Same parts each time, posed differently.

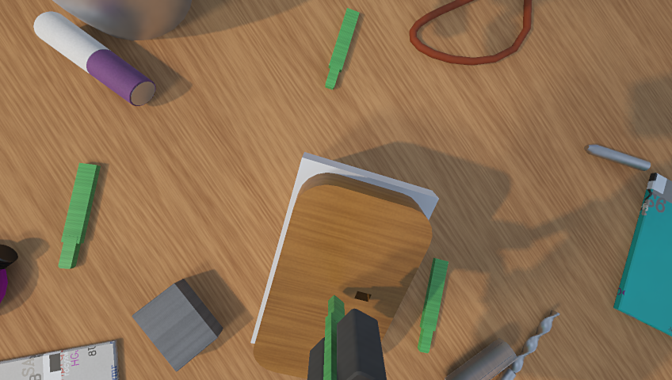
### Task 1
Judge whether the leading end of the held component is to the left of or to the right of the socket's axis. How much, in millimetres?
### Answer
10.0 mm left
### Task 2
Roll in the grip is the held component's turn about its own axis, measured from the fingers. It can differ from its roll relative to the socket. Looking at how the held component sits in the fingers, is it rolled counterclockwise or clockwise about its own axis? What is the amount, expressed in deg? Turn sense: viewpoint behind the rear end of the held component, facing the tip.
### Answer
6.7° clockwise
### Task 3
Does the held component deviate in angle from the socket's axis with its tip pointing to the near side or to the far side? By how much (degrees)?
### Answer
7.2° to the far side
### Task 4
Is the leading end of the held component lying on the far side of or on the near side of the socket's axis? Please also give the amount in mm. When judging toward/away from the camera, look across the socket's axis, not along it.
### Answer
3.1 mm to the near side
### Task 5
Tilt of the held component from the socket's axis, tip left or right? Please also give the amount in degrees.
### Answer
1.1° left
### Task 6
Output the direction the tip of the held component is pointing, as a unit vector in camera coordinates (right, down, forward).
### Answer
[-0.01, -0.24, 0.97]
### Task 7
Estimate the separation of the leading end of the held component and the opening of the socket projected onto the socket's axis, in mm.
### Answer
4.6

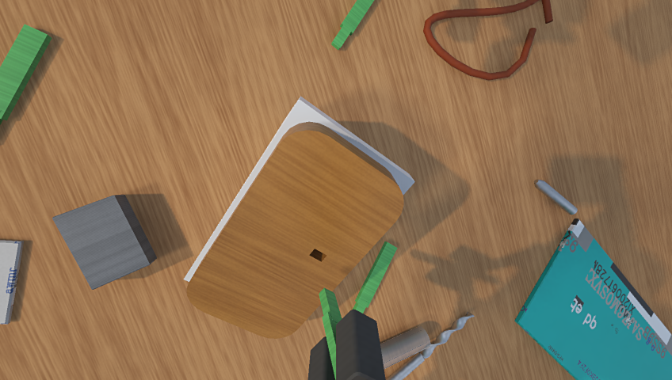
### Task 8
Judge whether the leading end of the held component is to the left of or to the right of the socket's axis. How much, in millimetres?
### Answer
2.9 mm right
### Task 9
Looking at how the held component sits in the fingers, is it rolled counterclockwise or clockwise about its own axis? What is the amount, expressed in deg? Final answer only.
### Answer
7.4° clockwise
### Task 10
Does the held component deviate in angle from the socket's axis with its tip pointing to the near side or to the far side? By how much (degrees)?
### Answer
2.1° to the near side
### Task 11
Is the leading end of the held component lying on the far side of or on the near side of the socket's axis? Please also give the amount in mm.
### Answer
7.2 mm to the far side
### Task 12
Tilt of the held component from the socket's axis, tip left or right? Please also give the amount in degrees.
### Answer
10.2° left
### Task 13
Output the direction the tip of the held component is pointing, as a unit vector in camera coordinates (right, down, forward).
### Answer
[-0.22, -0.44, 0.87]
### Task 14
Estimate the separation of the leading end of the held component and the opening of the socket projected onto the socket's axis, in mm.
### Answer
11.6

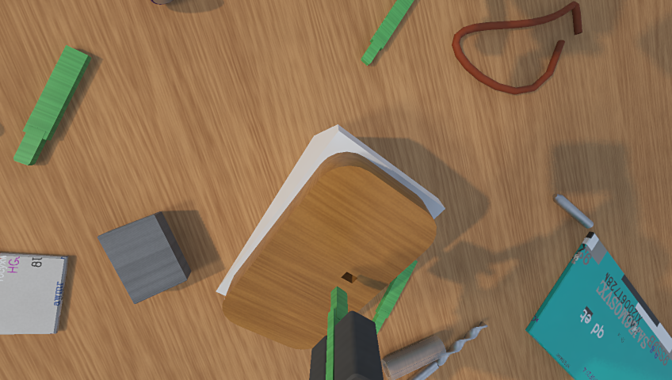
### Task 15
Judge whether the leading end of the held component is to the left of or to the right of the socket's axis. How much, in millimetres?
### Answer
4.2 mm left
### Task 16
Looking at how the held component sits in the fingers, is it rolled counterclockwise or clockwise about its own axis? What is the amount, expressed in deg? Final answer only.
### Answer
5.4° clockwise
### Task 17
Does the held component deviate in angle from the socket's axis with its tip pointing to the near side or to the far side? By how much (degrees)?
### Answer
3.6° to the far side
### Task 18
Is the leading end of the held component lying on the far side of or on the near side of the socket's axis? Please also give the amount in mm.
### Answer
4.2 mm to the near side
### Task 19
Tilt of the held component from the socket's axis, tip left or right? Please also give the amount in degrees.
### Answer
1.5° right
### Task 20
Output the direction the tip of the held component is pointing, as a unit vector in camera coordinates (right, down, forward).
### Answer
[0.00, -0.41, 0.91]
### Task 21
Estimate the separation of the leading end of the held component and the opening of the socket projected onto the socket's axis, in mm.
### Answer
10.3
